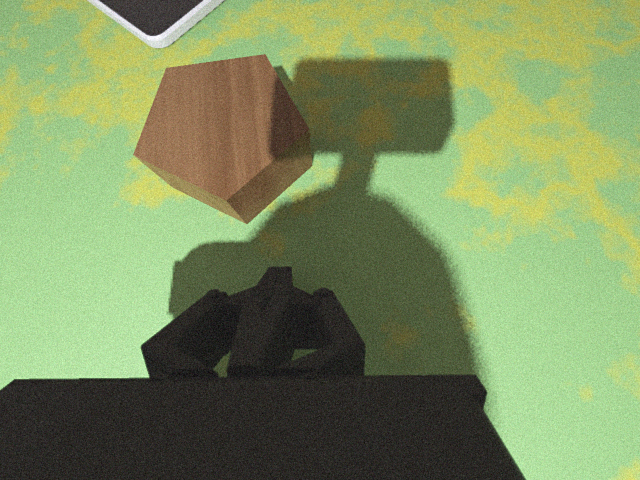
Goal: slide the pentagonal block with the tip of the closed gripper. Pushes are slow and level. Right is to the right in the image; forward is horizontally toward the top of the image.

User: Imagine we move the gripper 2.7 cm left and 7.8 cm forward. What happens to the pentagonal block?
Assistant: It slides along with almost no turn.
